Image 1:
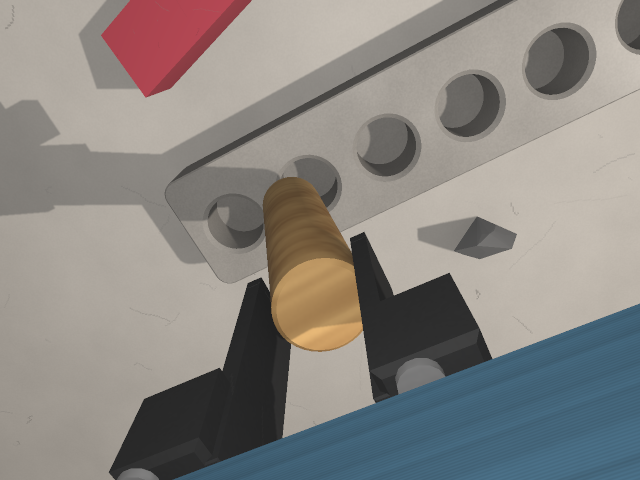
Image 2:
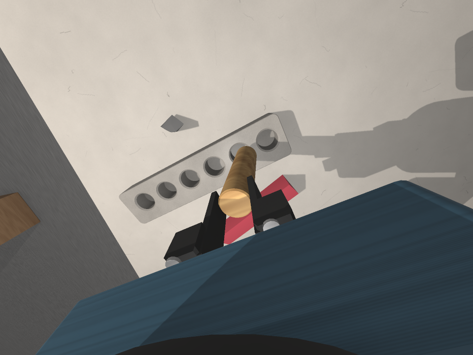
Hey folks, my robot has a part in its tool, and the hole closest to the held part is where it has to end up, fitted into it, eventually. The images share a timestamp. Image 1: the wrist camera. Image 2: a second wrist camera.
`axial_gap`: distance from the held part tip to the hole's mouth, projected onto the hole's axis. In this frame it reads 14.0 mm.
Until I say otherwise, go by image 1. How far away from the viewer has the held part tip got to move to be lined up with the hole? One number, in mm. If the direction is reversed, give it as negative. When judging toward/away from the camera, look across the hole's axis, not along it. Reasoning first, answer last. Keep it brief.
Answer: Image 1: tip at (291, 204), hole at (308, 187)
Image 2: tip at (246, 155), hole at (240, 154)
Let g be the gap along the axis, d the offset away from image 1's camera, and s the offset to the right in image 1
s ≈ -5.5 mm
In image 1 it looks 6.4 mm out along the axis: 0.28 g + 0.96 d + 0.05 s = 6.4
In image 2 it looks 2.0 mm out along the axis: 0.25 g - 0.94 d - 0.21 s = 2.0
Solving: g = 14.1 mm, d = 2.8 mm
Final answer: -2.8

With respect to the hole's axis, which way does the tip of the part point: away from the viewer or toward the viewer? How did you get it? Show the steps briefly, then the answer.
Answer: Tip at (291, 204)
50 mm back along its center line: (305, 251)
If it were straight, that would be at (281, 265)
The difference has a component of 16.1 px toward the viewer
At about 3.5 px/mm, that's 16.1 / 3.5 = 4.6 mm
Its rear end leans asin(4.6 / 50) = 5° that way, so its tip points away from the viewer
Final answer: Away

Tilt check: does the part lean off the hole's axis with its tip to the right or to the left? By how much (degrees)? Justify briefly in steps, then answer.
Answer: Tip at (291, 204)
50 mm back along its center line: (305, 251)
If it were straight, that would be at (281, 265)
The difference has a component of 22.7 px to the right
At about 3.86 px/mm, that's 22.7 / 3.86 = 5.9 mm
Its rear end leans asin(5.9 / 50) = 7° that way, so its tip points to the left
Final answer: Left, 7°

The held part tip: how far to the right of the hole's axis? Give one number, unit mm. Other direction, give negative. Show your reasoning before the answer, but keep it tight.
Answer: Tip at (291, 204), hole at (308, 187)
Gap along the axis ≈ 14.0 mm
Pushed straight in, it lands at (293, 193)
Its miss has a component of 14.5 px to the left
Scale that way ≈ 2.65 px/mm
Offset = 14.5 / 2.65 = 5.5 mm
Final answer: -5.5
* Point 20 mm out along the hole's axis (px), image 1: (307, 204)
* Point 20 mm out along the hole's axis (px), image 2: (240, 159)
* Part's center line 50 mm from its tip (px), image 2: (241, 178)
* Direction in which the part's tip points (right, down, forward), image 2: [0.13, -0.45, 0.88]
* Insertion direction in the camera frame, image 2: [0.00, -0.38, 0.92]
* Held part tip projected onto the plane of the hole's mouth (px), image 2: (245, 152)

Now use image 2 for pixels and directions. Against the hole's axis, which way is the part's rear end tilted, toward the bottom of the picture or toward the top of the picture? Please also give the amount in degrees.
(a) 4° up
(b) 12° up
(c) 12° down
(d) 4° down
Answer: d

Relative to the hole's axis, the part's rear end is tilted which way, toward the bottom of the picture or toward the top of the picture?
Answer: Down
